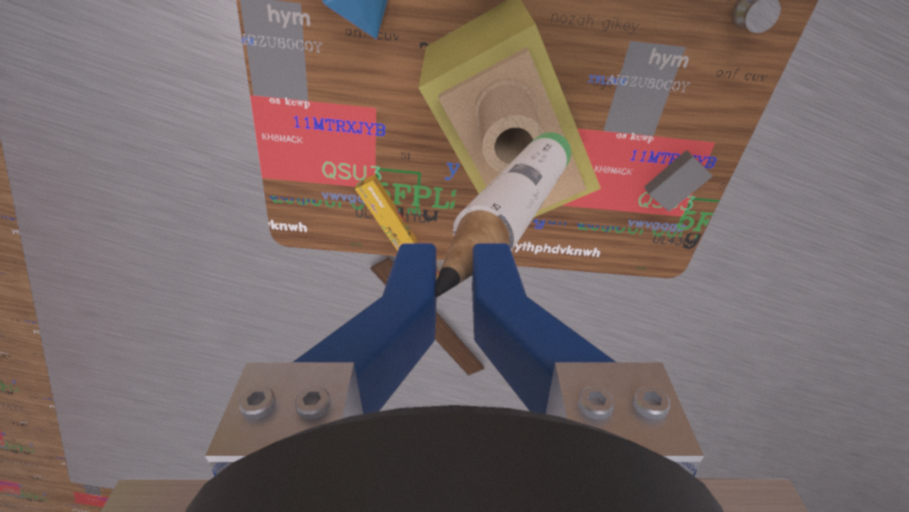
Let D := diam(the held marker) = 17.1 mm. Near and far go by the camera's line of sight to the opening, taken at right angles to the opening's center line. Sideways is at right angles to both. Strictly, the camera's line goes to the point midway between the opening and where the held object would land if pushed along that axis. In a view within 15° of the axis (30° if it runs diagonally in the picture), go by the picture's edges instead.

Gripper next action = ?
Tilt the held marker's back end 17° right and 16° to the far side, pivoting on its leading end. Move the held marker 14.0 mm left and 0.8 mm to the far side. Then push it straight in.
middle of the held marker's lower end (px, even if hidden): (550, 152)
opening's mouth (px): (514, 146)
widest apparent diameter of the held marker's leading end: 37 px
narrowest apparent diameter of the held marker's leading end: 36 px
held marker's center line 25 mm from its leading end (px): (536, 169)
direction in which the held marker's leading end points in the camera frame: [0.37, -0.43, 0.82]
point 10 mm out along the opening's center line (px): (516, 155)
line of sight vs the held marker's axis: 18°
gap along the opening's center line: 18.9 mm
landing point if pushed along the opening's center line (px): (544, 134)
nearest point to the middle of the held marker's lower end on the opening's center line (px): (518, 165)
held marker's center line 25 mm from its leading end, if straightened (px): (561, 181)
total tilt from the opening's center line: 23°
